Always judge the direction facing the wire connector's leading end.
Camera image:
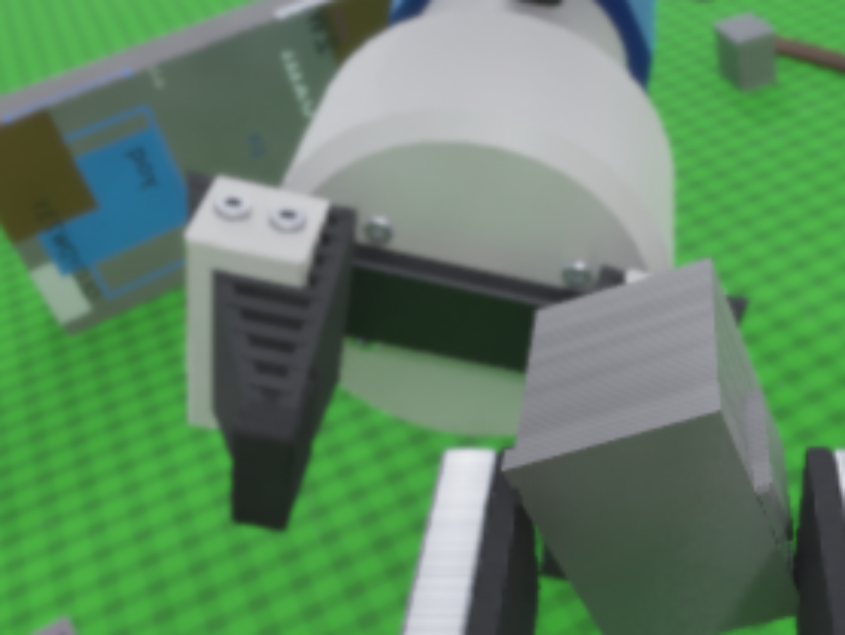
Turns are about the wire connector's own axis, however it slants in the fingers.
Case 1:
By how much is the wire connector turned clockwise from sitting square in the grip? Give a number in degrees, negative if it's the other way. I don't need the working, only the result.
20

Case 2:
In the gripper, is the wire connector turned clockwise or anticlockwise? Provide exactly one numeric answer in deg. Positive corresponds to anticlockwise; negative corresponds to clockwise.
-20
